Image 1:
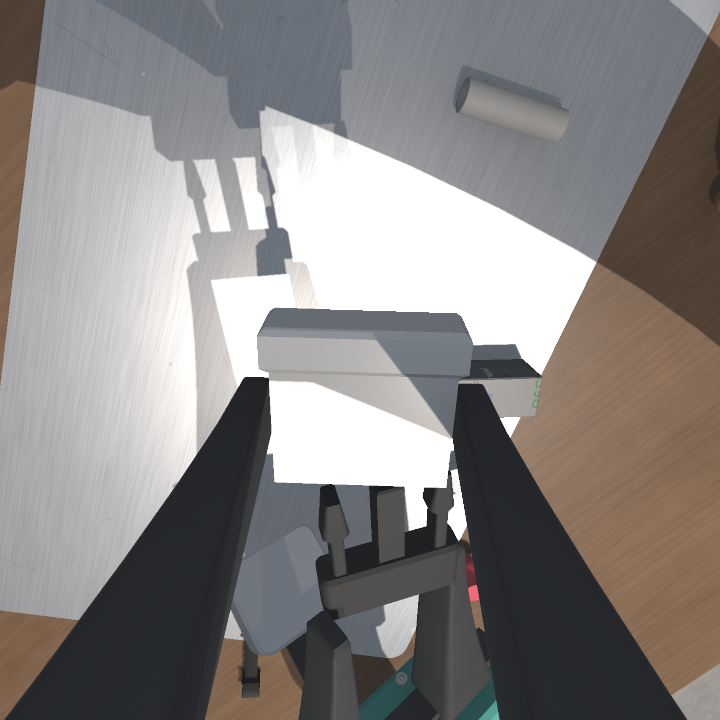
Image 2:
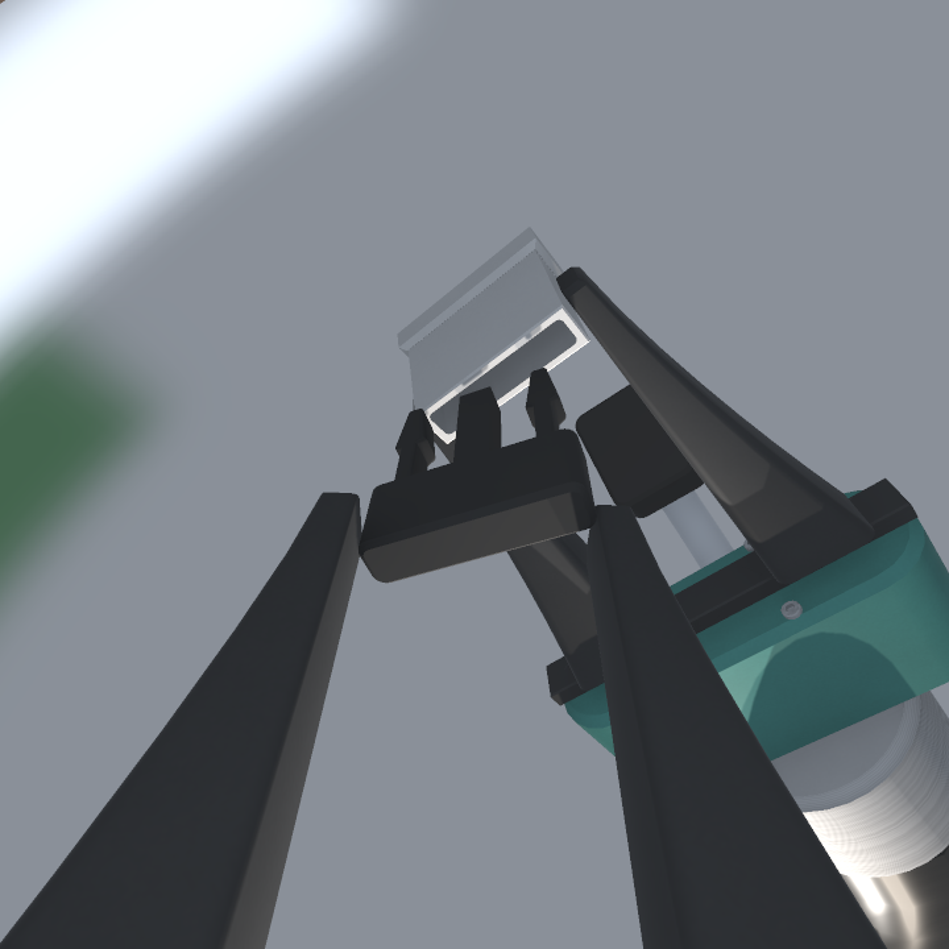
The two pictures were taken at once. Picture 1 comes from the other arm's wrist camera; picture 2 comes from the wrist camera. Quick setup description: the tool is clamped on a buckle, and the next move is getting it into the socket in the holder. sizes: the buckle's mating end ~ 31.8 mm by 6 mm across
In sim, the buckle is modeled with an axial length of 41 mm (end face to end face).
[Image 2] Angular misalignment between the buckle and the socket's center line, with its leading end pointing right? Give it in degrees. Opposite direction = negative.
8

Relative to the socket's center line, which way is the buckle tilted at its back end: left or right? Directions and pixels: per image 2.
left

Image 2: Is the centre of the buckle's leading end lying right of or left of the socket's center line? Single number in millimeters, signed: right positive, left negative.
-5.1

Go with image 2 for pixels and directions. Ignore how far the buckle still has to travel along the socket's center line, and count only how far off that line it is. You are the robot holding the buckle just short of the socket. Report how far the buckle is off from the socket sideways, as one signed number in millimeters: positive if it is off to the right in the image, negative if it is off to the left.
-5.1 mm

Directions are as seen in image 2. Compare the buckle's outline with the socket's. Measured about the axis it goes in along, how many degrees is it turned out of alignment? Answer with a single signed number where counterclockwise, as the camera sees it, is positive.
-17 degrees

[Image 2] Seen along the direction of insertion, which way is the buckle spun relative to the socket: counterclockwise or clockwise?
It's spun clockwise.

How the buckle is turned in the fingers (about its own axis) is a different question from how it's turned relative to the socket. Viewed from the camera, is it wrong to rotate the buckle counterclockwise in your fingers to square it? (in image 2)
Yes

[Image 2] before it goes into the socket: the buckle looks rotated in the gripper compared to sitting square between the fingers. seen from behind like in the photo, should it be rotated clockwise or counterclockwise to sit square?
clockwise

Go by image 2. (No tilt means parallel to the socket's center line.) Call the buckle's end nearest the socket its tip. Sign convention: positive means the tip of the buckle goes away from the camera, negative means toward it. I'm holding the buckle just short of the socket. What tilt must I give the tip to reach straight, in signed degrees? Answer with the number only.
-7

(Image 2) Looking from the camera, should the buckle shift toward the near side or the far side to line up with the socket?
Near side

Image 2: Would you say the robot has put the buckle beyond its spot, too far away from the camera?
Yes
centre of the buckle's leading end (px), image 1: [386, 480]
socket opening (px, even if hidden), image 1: [360, 471]
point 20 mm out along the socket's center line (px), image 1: [358, 541]
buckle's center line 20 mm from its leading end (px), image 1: [387, 537]
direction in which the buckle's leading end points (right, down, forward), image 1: [-0.04, -0.82, -0.57]
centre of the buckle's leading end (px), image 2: [480, 403]
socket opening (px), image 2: [501, 379]
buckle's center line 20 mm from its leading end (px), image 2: [478, 459]
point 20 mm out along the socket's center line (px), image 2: [519, 441]
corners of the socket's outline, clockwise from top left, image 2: [427, 416], [560, 317], [579, 341], [448, 436]
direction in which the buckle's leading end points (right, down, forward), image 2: [0.03, -0.57, 0.82]
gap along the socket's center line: 2.2 mm
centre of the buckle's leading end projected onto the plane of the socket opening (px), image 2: [479, 396]
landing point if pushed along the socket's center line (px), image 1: [386, 472]

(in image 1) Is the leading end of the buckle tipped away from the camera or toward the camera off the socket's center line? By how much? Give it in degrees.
toward, 10°

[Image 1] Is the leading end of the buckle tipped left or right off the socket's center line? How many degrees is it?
left, 3°
